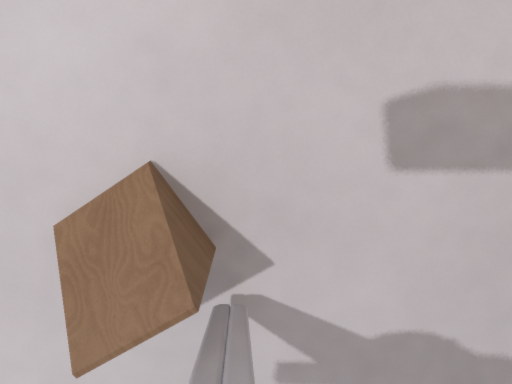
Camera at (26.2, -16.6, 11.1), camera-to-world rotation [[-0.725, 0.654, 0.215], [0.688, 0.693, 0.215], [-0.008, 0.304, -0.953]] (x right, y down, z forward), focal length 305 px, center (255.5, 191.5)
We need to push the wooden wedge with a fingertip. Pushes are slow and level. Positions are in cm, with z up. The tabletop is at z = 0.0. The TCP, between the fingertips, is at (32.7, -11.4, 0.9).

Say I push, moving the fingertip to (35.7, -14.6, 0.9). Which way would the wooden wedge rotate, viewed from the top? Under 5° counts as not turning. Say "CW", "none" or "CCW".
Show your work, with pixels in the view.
The push goes from (230, 308) to (120, 303).
In the view, it goes mostly left.
The center of mass is at (134, 264). Projected to the push's height, it's at (139, 257).
The push's line passes below the center of mass.
Pushing left, below the center of mass, turns it clockwise.
Answer: CW

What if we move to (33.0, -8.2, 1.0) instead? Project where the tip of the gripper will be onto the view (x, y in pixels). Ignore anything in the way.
(278, 362)

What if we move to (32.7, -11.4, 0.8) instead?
(230, 307)

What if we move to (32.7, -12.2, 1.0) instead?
(215, 298)

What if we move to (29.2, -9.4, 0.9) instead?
(328, 288)
